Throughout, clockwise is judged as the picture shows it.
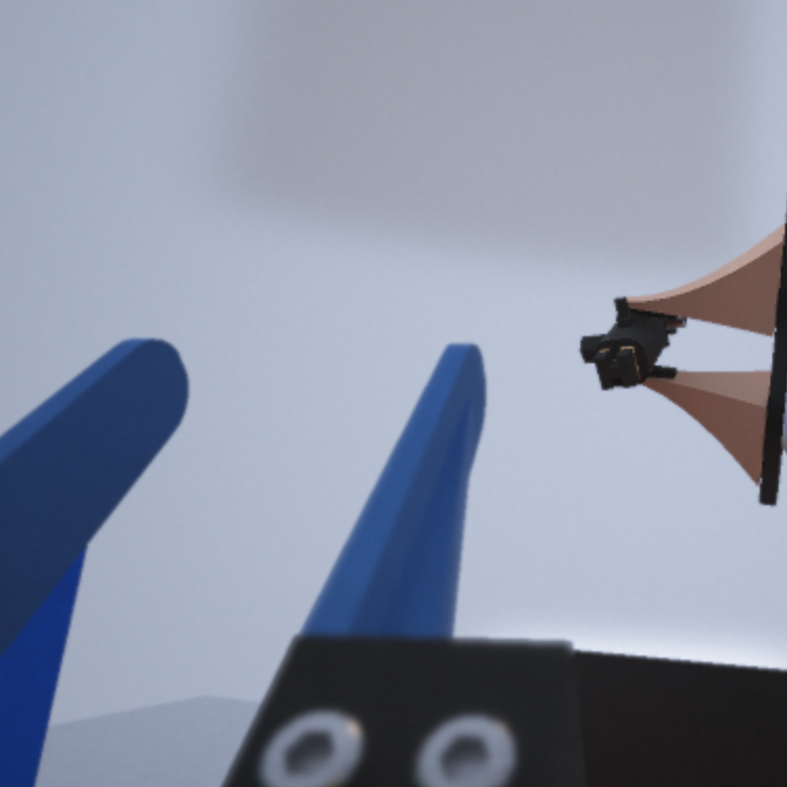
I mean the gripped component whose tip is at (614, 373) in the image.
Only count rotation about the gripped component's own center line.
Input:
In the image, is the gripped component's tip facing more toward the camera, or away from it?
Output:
toward

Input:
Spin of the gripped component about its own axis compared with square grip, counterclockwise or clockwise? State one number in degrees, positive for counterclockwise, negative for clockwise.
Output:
+13

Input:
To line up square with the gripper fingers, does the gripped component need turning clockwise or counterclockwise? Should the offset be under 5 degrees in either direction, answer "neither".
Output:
clockwise
